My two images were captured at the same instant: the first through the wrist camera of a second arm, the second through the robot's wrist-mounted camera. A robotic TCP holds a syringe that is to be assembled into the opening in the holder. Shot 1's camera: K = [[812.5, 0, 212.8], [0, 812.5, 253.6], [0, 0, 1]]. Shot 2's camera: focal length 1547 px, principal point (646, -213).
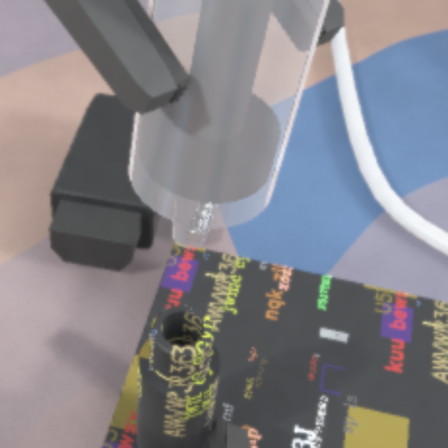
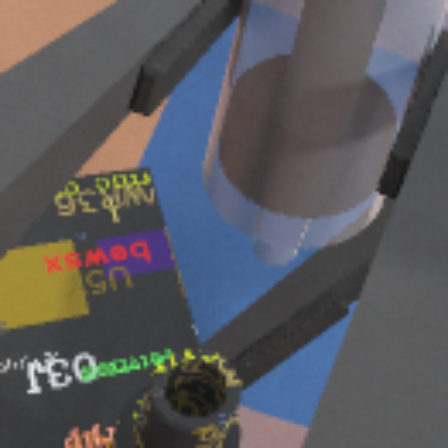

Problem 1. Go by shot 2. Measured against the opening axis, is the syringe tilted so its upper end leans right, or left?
left

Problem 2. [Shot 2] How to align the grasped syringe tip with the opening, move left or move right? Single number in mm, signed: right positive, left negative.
-2.5

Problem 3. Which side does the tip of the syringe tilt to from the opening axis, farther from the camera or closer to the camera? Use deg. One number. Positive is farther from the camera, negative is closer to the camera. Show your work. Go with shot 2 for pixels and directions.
If it were straight, the syringe would be seen about 38° from end-on
It's seen about 40° from end-on
Its upper end leans 40 - 38 = 2° farther from the camera, so its tip points closer to the camera
Answer: -2

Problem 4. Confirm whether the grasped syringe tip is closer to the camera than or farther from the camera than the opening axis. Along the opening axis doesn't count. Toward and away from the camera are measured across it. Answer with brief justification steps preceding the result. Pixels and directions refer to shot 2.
Shot 2: tip at (275, 248), opening at (196, 388)
Shot 1: tip at (188, 236), opening at (182, 328)
Let g be the gap along the axis, d the offset away from shot 2's camera, and s the offset to the right in shot 2
s ≈ 2.5 mm
In shot 2 it looks 15.8 mm out along the axis: 0.54 g + 0.84 d - 0.01 s = 15.8
In shot 1 it looks 13.2 mm out along the axis: 0.6 g - 0.55 d - 0.58 s = 13.2
Solving: g = 26.2 mm, d = 2.0 mm
Answer: farther
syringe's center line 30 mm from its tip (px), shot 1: (225, 61)
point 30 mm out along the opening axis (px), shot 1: (194, 203)
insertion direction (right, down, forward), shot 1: [-0.08, 0.67, 0.74]
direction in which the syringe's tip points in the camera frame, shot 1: [-0.16, 0.67, 0.72]
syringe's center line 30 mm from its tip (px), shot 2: (331, 51)
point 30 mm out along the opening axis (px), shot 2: (255, 234)
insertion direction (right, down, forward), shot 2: [-0.37, 0.76, 0.53]
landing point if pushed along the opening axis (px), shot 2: (222, 380)
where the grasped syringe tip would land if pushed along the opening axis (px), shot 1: (179, 343)
